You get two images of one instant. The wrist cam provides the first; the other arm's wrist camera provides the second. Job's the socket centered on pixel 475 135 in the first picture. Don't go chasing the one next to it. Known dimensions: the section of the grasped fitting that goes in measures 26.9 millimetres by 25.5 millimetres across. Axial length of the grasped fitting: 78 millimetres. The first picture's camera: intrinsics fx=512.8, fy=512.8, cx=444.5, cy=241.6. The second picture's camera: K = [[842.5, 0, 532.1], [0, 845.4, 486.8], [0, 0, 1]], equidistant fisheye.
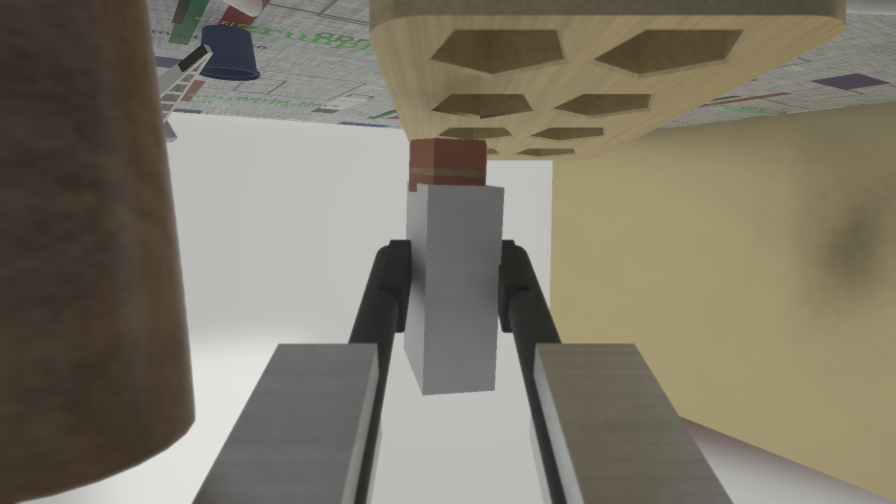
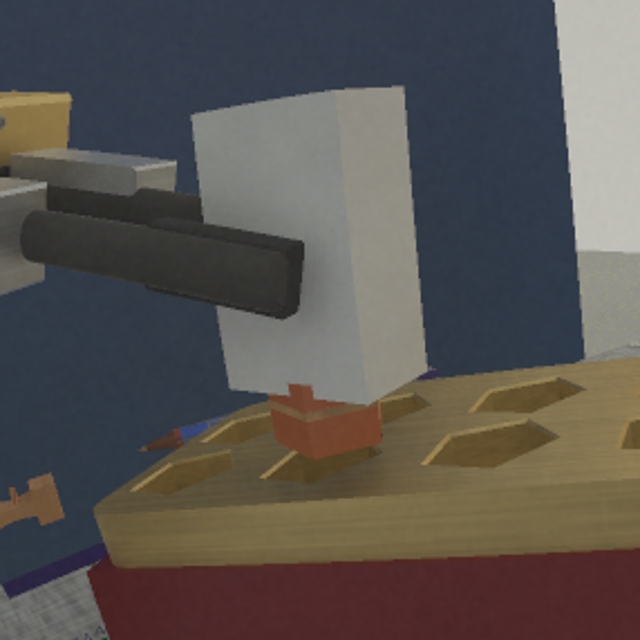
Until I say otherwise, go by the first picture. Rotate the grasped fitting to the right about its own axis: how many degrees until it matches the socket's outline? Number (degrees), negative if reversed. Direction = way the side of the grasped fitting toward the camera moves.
-12.7

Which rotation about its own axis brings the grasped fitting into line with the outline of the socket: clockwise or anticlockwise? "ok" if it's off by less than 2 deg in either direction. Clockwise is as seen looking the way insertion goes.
anticlockwise

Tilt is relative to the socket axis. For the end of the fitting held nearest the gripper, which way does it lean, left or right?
left

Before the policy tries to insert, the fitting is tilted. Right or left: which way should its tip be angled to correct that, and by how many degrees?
Left, 2.1 degrees

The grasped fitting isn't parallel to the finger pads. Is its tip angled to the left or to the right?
right

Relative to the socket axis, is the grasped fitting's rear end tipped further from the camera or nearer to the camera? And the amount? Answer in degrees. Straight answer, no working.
7.5 deg further

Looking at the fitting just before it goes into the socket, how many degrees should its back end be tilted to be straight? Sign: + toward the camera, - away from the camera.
+7.5°

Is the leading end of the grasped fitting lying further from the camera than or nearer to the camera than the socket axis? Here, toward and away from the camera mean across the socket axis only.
nearer

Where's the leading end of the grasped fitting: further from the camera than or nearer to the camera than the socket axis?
nearer
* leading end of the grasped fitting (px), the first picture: [452, 140]
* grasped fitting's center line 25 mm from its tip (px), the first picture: [449, 216]
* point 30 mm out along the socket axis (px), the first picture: [475, 211]
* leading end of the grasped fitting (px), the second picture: [334, 436]
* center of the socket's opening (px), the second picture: [490, 443]
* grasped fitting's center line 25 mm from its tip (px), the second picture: [320, 334]
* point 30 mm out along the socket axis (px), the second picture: [465, 318]
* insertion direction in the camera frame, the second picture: [0.17, 0.91, 0.37]
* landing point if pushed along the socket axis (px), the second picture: [343, 469]
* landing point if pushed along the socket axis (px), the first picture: [452, 114]
